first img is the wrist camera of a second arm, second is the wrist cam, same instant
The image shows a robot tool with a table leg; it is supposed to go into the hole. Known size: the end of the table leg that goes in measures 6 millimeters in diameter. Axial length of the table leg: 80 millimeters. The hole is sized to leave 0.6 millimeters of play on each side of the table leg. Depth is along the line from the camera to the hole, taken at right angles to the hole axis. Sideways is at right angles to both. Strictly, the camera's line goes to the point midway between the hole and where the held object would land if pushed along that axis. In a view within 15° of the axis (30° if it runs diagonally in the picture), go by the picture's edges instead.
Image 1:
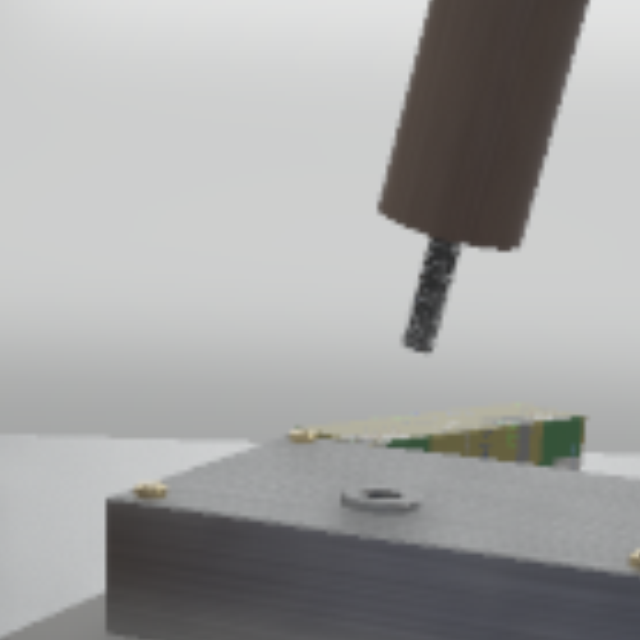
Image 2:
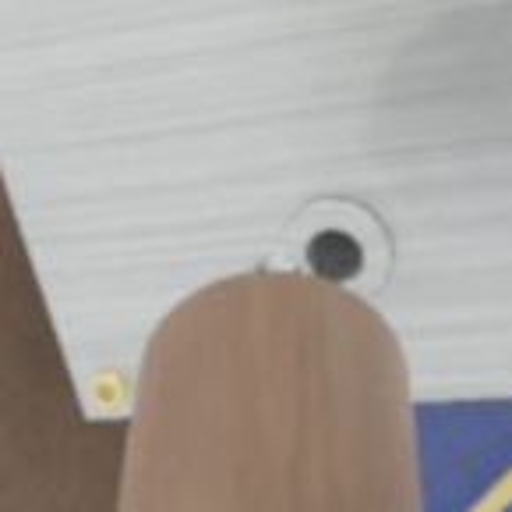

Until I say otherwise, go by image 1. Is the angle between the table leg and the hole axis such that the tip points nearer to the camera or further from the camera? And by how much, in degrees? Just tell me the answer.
Further, 8 degrees
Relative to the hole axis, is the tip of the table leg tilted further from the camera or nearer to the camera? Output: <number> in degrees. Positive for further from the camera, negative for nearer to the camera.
8
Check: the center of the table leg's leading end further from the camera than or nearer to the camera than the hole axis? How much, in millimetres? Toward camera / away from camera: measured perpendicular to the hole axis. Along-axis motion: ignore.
Further, 9.3 mm
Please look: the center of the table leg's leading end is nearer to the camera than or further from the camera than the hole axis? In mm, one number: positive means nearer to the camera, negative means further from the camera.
-9.3
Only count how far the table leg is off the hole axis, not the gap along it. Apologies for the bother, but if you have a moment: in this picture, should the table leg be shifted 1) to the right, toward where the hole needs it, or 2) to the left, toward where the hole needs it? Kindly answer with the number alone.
2
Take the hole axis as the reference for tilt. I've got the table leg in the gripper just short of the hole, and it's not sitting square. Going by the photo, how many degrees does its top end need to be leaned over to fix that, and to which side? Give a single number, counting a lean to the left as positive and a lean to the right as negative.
11°
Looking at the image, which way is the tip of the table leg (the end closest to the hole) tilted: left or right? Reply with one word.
left
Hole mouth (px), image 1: (381, 493)
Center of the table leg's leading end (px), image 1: (417, 347)
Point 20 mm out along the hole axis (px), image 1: (388, 377)
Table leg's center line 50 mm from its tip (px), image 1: (496, 49)
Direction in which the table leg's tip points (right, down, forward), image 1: [-0.23, 0.86, 0.46]
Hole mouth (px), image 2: (334, 257)
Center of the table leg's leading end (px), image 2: (275, 274)
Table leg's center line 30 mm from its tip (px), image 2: (271, 449)
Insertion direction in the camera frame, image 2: [0.27, -0.65, 0.71]
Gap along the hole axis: 24.2 mm
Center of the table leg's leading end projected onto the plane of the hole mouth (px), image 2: (326, 174)
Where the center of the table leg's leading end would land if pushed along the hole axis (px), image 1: (408, 484)
